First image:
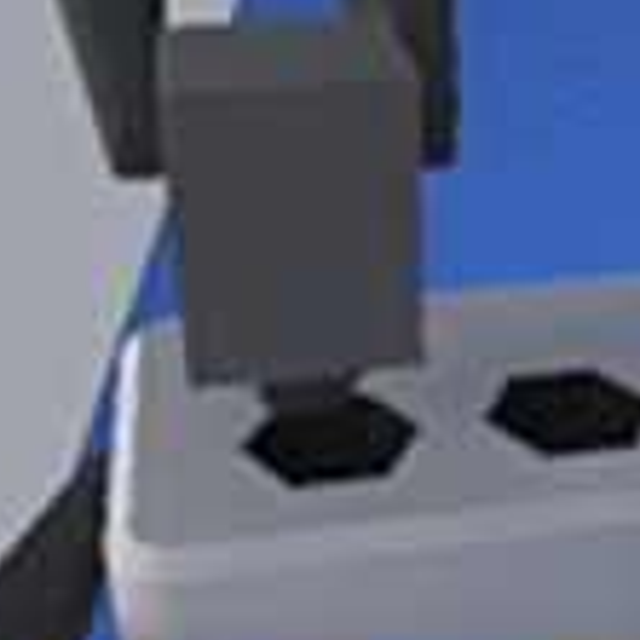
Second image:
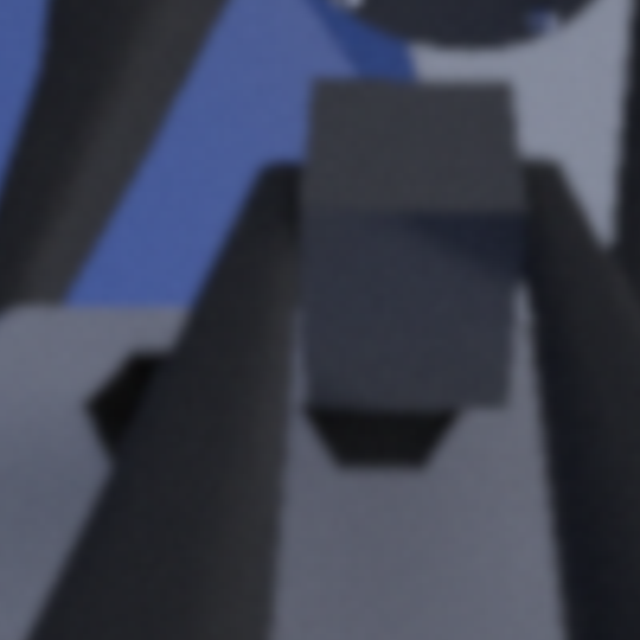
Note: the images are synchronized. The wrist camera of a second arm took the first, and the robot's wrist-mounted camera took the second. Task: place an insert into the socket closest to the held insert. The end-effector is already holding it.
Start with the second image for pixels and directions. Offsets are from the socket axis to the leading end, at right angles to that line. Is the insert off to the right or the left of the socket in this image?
The right
